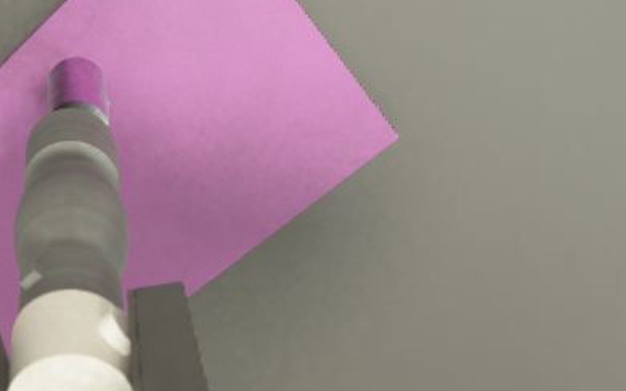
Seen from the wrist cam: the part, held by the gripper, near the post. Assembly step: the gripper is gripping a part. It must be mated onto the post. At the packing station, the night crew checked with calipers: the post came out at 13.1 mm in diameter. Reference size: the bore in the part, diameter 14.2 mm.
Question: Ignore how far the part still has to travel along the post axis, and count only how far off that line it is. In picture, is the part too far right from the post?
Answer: No
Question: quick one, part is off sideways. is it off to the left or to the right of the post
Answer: to the left
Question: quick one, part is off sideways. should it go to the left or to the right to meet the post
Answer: to the right
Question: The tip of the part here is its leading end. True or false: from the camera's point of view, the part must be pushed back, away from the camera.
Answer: True
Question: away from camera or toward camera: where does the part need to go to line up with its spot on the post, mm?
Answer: away from camera, 0.8 mm
